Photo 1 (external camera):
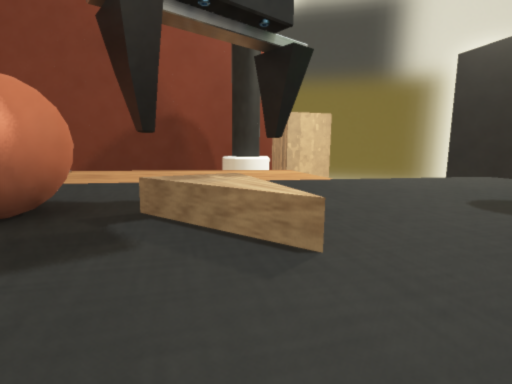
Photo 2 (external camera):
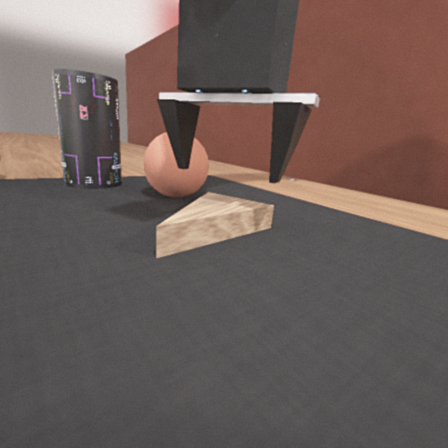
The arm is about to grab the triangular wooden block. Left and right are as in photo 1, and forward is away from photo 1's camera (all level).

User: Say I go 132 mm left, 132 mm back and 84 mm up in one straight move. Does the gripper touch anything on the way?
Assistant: No
